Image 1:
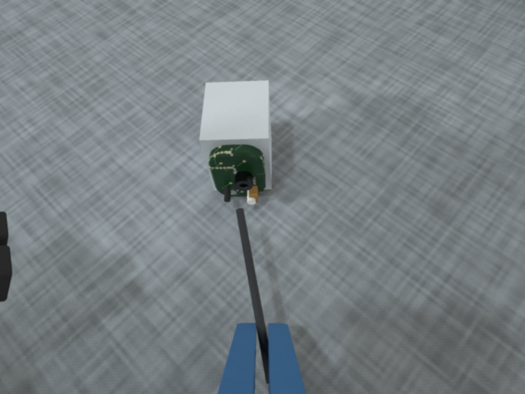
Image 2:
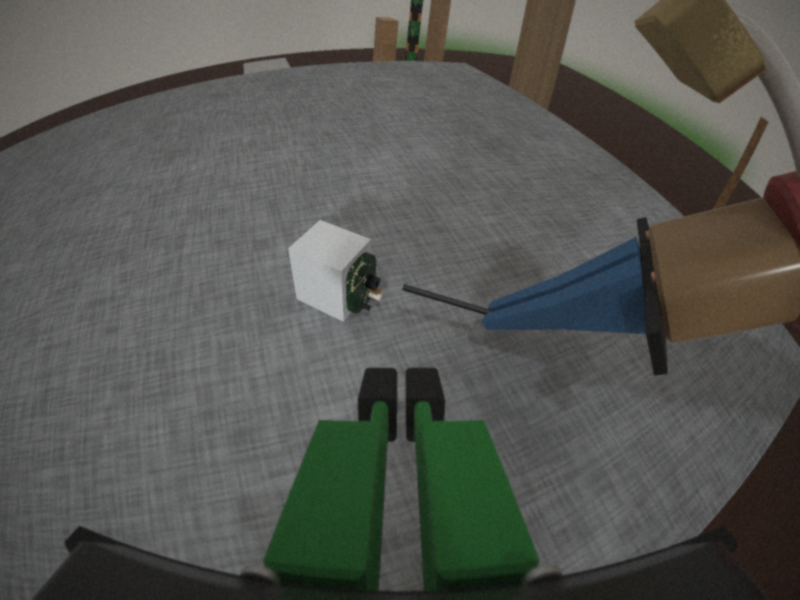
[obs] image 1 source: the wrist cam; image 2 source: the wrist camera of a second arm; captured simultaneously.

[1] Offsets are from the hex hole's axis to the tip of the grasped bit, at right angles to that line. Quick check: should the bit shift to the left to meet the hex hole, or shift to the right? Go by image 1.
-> It should shift to the right.
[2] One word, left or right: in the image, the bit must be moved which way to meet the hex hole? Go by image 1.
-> right
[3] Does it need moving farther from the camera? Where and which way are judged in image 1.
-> Yes.
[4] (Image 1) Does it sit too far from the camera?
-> No.
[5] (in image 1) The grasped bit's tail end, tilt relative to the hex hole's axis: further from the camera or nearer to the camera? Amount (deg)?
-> further, 1°
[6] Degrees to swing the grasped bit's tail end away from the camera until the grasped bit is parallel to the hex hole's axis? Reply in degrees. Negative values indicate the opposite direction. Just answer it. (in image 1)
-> -1
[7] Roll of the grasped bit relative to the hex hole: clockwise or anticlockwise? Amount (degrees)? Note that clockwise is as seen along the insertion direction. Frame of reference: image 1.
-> Can't tell exactly from this view: somewhere between 27° clockwise and 19° anticlockwise. I'd look again from closer, or from another side.
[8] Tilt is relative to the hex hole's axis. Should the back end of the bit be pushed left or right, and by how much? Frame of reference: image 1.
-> Left, 11°
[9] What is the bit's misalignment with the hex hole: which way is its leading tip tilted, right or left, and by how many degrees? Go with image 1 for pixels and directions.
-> Left, 11 degrees
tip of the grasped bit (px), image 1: (239,209)
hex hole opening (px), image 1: (243,186)
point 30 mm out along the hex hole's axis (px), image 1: (241,247)
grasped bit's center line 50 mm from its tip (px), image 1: (262,333)
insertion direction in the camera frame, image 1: [0.01, -0.86, 0.51]
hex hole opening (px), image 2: (377,284)
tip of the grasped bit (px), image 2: (403,287)
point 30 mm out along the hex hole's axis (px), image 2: (425,305)
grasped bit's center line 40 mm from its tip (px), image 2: (475,308)
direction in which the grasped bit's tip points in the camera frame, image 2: [-0.96, -0.28, 0.08]
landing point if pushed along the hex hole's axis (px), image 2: (377,276)
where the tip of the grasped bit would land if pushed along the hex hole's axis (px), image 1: (240,177)
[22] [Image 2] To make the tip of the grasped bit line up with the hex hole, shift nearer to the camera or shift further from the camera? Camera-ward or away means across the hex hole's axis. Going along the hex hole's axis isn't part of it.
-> further
